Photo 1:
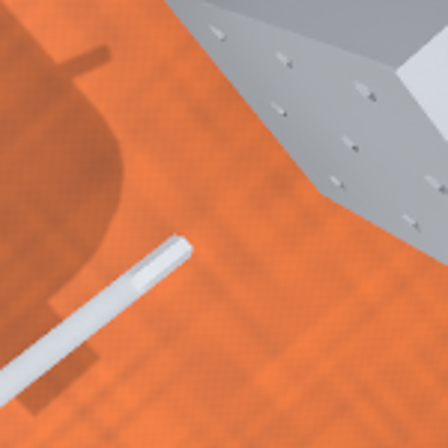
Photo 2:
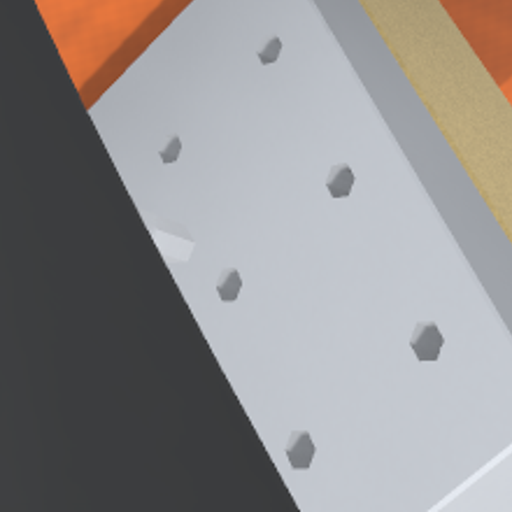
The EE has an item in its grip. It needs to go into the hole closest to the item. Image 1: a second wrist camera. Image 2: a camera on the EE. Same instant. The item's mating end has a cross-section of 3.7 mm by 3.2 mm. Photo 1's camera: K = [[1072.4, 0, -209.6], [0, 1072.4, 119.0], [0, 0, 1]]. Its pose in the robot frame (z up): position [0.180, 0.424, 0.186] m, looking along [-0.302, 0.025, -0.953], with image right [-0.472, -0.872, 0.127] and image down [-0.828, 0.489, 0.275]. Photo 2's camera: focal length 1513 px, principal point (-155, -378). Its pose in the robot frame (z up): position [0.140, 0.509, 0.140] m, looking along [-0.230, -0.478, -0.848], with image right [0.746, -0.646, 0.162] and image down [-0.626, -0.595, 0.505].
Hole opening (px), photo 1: (364, 90)
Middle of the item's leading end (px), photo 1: (183, 244)
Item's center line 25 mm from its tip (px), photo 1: (52, 347)
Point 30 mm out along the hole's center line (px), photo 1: (192, 241)
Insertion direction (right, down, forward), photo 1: [0.73, -0.68, -0.10]
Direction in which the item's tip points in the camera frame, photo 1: [0.80, -0.51, 0.30]
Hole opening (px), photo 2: (426, 341)
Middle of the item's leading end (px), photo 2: (177, 244)
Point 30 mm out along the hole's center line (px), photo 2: (208, 266)
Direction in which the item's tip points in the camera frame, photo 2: [0.52, 0.43, 0.74]
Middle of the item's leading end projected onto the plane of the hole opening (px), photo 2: (399, 321)
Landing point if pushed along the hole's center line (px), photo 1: (355, 93)

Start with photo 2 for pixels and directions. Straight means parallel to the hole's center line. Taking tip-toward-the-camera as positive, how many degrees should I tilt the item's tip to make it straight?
25.6 degrees

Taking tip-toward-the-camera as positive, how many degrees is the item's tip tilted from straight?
-25.6 degrees

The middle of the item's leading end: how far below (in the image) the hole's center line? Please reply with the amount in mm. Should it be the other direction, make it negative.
-1

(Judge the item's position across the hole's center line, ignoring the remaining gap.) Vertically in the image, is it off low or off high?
High

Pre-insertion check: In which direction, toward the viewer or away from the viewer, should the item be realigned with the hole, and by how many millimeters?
Toward the viewer, 4 mm

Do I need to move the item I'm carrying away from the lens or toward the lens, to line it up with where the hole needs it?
I need to move it toward the lens.

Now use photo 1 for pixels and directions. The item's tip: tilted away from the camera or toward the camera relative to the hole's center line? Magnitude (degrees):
Away, 25.5 degrees

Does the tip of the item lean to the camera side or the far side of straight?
It leans to the far side, by 25.5°.
